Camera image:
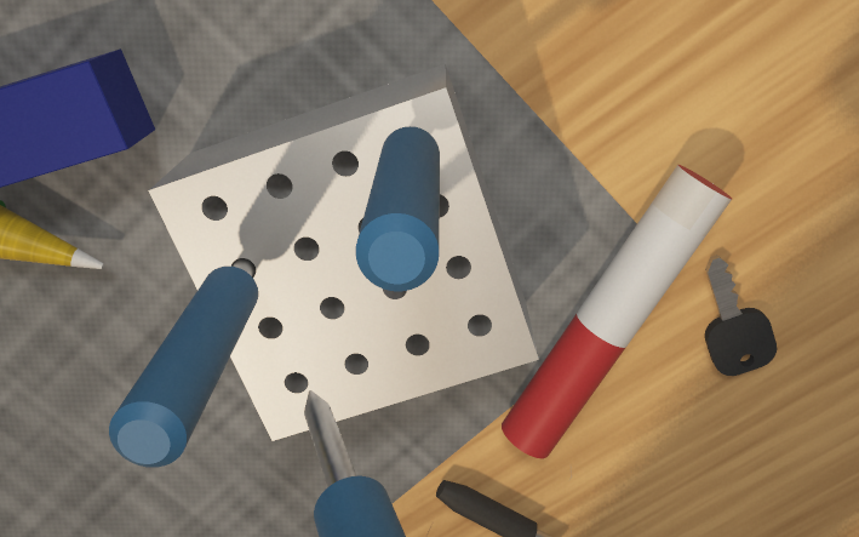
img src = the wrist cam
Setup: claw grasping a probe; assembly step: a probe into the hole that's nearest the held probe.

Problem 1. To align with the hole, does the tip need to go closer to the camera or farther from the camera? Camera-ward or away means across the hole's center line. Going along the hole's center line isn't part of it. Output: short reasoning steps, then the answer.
Tip at [310, 392], hole at [332, 308]
Gap along the axis ≈ 37.8 mm
Pushed straight in, it lands at [333, 311]
Its miss has a component of 3.3 px farther from the camera
Scale that way ≈ 3.82 px/mm
Offset = 3.3 / 3.82 = 0.9 mm
Answer: closer
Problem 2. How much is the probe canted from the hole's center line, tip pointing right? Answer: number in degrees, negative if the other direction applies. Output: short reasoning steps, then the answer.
Tip at [310, 392]
30 mm back along its center line: [341, 479]
If it were straight, that would be at [284, 484]
The difference has a component of 53.8 px right
At about 6.09 px/mm, that's 53.8 / 6.09 = 8.8 mm
Its rear end leans asin(8.8 / 30) = 17° that way, so its tip points left
Answer: -17
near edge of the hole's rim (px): [335, 297]
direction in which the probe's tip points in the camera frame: [-0.32, -0.36, 0.88]
